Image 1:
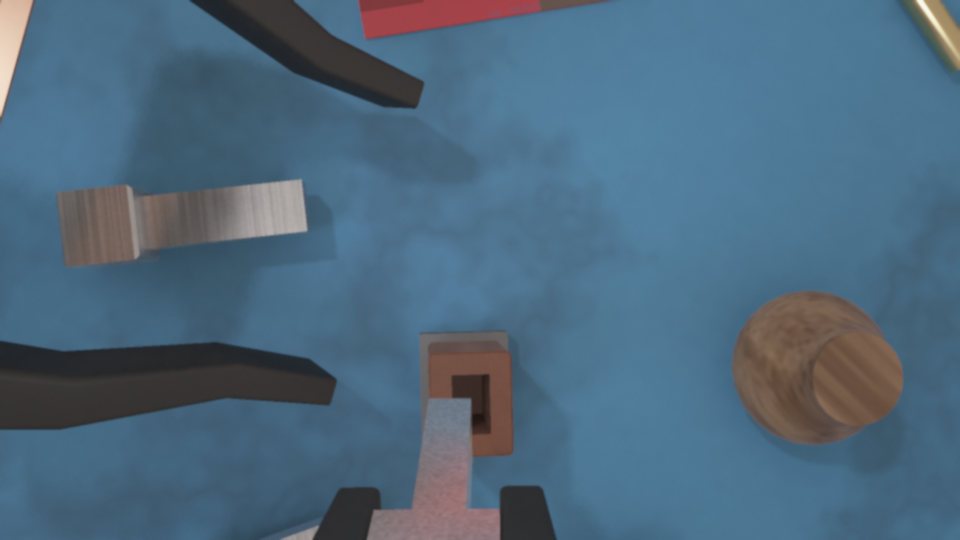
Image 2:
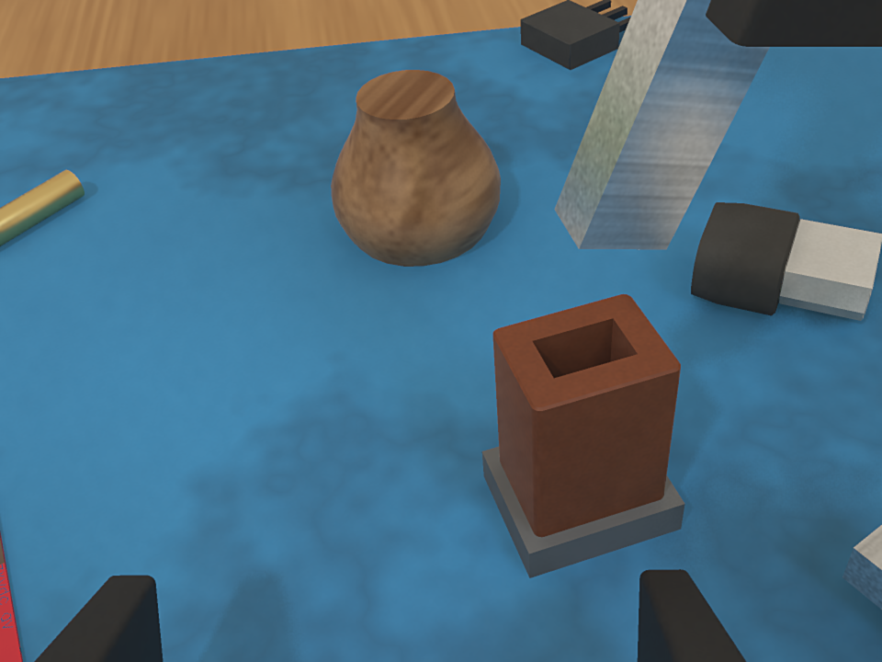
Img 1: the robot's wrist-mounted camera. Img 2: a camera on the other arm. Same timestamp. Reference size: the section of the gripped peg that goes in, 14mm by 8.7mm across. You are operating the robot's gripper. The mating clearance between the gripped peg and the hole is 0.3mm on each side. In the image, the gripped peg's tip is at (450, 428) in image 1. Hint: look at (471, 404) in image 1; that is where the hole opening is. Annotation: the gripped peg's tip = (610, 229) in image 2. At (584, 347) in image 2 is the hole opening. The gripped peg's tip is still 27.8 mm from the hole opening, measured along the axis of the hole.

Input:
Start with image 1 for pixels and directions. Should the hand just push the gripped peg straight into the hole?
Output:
Not yet. Tilt the gripped peg's tail end 4° to the right and 18° toward the top of the picture, pivoting on its leading end. Shift the gripped peg 0.6 cm to the right and 0.1 cm toward the top of the picture. Then guide it straight in.
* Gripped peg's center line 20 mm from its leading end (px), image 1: (446, 480)
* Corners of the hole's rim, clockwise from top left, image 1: (451, 375), (489, 374), (491, 434), (452, 435)
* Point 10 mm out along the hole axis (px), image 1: (473, 411)
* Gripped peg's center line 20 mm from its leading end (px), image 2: (667, 103)
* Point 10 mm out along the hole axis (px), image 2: (585, 301)
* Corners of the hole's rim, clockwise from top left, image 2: (532, 341), (613, 318), (637, 354), (553, 378)
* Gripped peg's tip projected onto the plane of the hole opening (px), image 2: (602, 369)
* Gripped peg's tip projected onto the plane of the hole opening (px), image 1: (447, 408)
